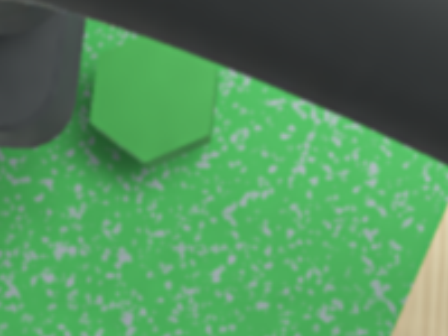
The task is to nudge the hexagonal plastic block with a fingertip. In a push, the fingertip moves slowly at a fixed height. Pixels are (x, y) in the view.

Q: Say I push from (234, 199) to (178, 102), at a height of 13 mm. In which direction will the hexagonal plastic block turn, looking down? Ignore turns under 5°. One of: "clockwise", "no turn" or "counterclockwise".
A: counterclockwise
